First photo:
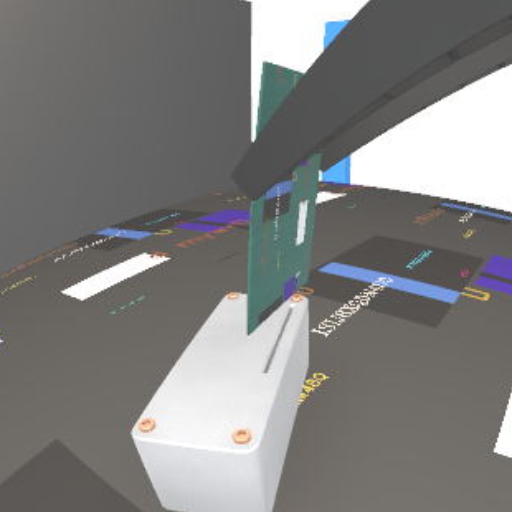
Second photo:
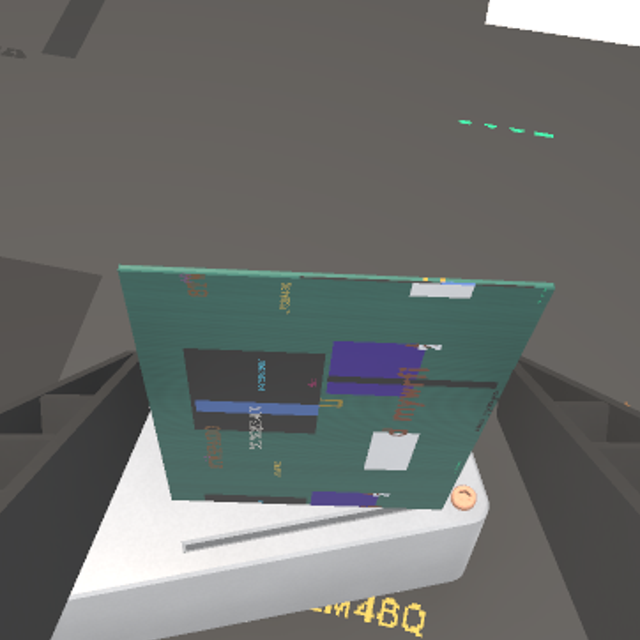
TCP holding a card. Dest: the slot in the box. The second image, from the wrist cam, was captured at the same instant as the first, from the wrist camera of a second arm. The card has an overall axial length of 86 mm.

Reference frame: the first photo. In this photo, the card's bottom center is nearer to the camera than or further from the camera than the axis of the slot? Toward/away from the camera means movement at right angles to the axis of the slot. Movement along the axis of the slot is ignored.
Nearer
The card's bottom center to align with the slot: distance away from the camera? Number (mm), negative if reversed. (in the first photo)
+2
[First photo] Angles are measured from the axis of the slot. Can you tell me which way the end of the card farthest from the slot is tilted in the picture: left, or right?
Right
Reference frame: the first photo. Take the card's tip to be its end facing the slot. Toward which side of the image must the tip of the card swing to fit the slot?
Right
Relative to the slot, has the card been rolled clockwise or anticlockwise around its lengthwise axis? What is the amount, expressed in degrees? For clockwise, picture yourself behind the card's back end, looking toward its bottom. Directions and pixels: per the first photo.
13° clockwise
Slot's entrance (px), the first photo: [280, 333]
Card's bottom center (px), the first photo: [281, 304]
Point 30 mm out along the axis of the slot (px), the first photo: [276, 264]
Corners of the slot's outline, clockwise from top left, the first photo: [290, 305], [293, 305], [267, 370], [263, 370]
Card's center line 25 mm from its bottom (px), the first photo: [285, 243]
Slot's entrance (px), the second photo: [312, 523]
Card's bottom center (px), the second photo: [307, 503]
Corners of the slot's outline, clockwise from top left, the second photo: [189, 542], [430, 498], [431, 503], [190, 548]
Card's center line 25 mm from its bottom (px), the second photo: [313, 457]
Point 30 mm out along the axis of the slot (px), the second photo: [314, 459]
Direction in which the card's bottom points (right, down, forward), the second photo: [-0.04, 0.47, 0.88]
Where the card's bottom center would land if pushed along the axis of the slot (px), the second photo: [306, 530]
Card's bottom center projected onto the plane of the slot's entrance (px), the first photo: [282, 335]
